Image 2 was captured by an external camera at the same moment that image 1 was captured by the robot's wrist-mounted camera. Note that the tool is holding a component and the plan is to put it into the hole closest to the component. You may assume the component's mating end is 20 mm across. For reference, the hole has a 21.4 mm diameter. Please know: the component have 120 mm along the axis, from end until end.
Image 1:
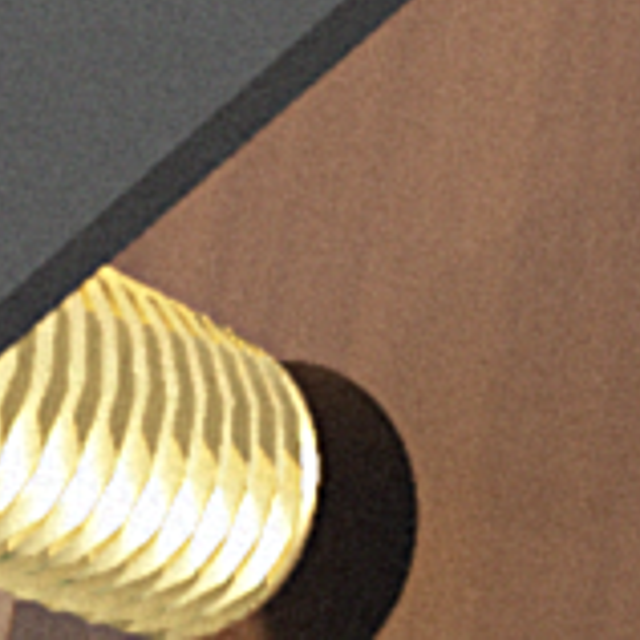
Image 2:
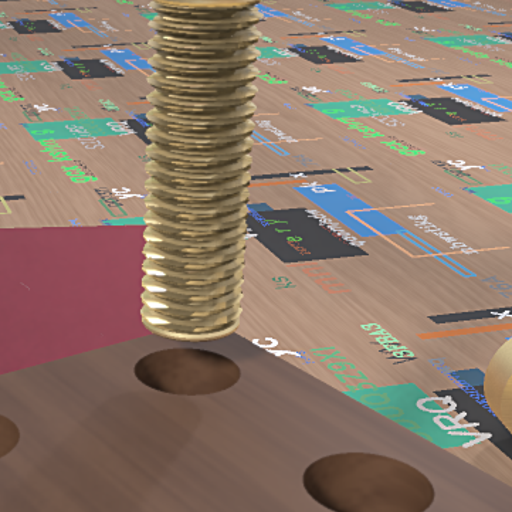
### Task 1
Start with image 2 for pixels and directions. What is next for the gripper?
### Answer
It's lined up and straight, so slide it straight in.
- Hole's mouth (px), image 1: [275, 520]
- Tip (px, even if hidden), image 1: [190, 482]
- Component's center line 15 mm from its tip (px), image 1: [58, 427]
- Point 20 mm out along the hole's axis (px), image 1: [111, 452]
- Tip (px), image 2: [190, 322]
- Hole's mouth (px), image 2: [187, 370]
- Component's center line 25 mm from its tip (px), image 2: [196, 199]
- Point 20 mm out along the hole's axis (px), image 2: [191, 277]
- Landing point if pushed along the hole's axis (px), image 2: [188, 370]
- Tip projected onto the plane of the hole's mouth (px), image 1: [273, 517]
